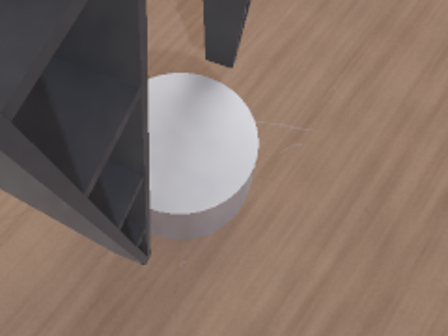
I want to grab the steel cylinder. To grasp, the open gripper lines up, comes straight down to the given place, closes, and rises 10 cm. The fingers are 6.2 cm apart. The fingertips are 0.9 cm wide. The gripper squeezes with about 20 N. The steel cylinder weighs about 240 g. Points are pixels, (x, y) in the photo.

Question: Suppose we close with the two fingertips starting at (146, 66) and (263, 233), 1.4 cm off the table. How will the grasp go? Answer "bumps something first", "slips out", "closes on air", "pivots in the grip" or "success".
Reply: success
